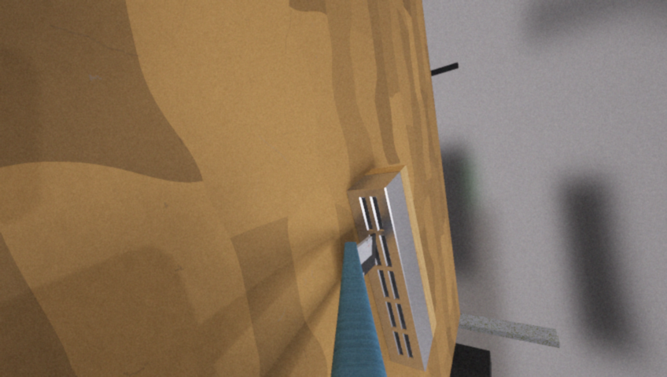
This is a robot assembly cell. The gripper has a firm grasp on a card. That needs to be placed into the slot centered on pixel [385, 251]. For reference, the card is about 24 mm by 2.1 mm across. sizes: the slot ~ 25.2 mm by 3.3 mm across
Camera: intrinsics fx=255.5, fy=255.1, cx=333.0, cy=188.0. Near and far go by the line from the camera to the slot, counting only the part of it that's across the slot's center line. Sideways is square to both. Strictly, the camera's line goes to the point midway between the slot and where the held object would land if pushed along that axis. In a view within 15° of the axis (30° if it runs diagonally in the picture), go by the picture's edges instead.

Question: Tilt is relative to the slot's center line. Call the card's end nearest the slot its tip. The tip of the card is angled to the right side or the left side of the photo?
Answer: It is angled to the right side.
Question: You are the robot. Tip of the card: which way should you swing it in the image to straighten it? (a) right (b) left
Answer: b
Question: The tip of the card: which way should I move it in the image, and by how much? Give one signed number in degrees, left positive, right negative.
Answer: 8°
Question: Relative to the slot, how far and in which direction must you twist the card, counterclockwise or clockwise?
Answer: Twist it 10° counterclockwise.
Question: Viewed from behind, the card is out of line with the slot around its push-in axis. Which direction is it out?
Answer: Clockwise
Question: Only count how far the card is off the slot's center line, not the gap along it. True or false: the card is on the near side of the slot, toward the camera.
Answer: True
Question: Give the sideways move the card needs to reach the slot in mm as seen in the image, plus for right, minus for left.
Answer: +8 mm
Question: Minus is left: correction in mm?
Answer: 8 mm
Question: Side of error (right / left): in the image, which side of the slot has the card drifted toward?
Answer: Left
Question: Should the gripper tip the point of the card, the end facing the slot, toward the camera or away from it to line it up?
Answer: Toward the camera
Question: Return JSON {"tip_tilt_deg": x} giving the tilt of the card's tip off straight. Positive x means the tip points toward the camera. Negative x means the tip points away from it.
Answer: {"tip_tilt_deg": -6}
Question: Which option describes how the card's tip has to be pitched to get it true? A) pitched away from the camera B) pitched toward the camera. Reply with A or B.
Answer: B
